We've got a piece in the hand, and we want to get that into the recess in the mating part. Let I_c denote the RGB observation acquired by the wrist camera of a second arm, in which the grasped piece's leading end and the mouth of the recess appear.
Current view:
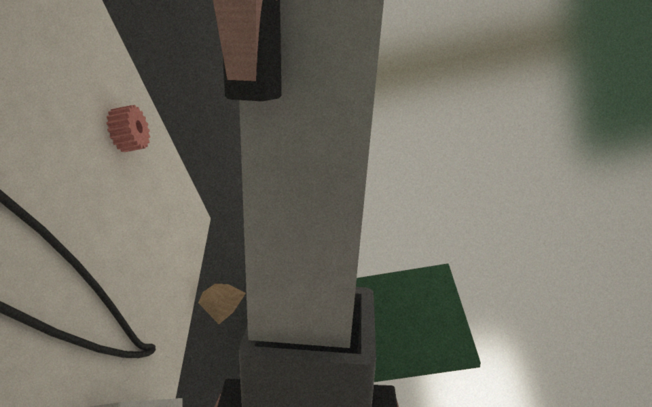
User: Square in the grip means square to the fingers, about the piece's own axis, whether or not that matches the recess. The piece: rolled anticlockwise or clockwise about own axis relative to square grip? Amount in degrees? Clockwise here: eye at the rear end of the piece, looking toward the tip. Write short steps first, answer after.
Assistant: Across its tip, its midline runs from (260, 309) to (347, 315)
Square in the fingers, that would run from (266, 299) to (343, 326)
So it's rolled about 21° anticlockwise
Answer: 21 degrees anticlockwise
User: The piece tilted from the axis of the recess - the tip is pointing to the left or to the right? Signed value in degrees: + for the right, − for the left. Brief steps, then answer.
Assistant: Tip at (303, 312)
50 mm back along its center line: (309, 140)
If it were straight, that would be at (306, 135)
The difference has a component of 3.7 px to the right
At about 4.35 px/mm, that's 3.7 / 4.35 = 0.9 mm
Its rear end leans asin(0.9 / 50) = 1° that way, so its tip points to the left
Answer: -1
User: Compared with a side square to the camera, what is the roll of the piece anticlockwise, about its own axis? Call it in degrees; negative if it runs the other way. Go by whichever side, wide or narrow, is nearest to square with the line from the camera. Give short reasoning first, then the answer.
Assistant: Across its tip, its midline runs from (260, 309) to (347, 315)
Square to the camera, that would run from (260, 311) to (346, 313)
So it's rolled about 4° clockwise
Answer: -4
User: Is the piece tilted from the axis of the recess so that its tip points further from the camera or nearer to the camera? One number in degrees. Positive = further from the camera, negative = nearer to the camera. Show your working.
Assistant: If it were straight, the piece would be seen about 54° from end-on
It's seen about 49° from end-on
Its rear end leans 54 - 49 = 5° nearer to the camera, so its tip points further from the camera
Answer: 5
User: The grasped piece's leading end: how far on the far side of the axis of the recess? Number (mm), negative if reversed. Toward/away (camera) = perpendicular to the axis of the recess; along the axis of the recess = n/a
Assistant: 0.3
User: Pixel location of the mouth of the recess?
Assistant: (312, 317)
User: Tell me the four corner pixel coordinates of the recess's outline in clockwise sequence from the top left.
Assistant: (273, 287), (361, 293), (361, 354), (254, 346)
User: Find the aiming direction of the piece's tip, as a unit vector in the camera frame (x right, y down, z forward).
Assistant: [-0.05, 0.89, 0.46]
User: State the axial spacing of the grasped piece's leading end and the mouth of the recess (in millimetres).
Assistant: 1.4
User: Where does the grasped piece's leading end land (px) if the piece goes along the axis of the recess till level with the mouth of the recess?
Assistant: (303, 316)
